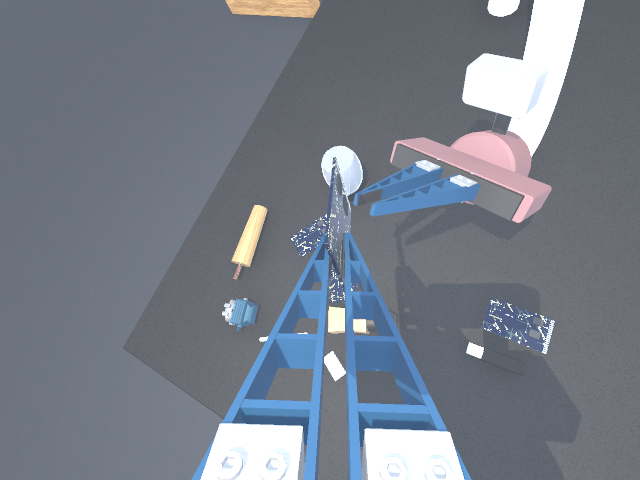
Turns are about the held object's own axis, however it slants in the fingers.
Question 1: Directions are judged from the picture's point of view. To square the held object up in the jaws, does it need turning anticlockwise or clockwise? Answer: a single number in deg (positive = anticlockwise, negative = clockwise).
-15.0
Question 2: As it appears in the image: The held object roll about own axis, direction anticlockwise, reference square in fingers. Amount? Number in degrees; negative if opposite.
15.0
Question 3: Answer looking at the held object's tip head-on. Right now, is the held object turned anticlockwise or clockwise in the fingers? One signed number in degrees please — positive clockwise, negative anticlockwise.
15.0
